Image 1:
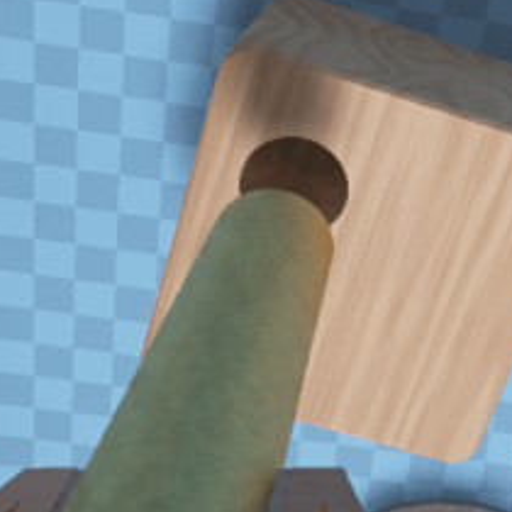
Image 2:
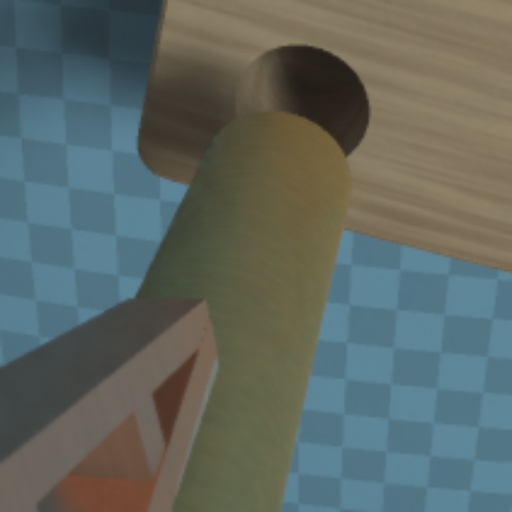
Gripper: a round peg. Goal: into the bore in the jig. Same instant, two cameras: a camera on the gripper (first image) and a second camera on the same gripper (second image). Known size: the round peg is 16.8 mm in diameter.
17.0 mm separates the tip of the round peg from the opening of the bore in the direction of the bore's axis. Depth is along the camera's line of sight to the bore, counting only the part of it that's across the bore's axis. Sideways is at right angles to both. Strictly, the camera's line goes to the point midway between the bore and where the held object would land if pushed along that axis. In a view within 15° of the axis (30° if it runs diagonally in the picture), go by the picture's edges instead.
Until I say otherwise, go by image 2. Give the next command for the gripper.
It's lined up and straight, so slide it straight in.
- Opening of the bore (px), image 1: (293, 187)
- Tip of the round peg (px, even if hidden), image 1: (275, 238)
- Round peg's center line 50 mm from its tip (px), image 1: (177, 501)
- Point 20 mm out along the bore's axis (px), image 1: (271, 247)
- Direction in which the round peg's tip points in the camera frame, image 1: [-0.01, -0.34, 0.94]
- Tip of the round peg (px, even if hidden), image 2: (279, 171)
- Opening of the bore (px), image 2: (301, 108)
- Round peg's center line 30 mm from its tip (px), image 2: (225, 324)
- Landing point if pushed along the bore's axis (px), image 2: (303, 108)
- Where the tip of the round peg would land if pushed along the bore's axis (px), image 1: (293, 188)
